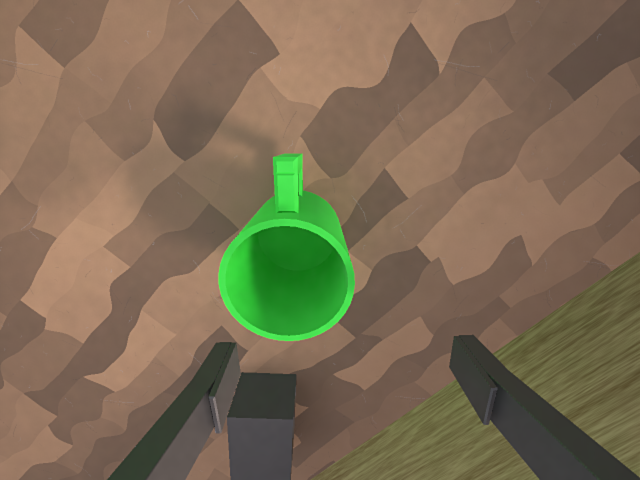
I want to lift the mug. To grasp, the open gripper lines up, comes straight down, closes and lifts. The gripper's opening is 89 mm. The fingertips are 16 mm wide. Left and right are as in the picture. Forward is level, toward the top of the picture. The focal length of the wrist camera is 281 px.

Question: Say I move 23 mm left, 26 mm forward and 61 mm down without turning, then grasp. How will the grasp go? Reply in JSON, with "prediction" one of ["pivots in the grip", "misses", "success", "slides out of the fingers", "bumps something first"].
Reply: {"prediction": "success"}
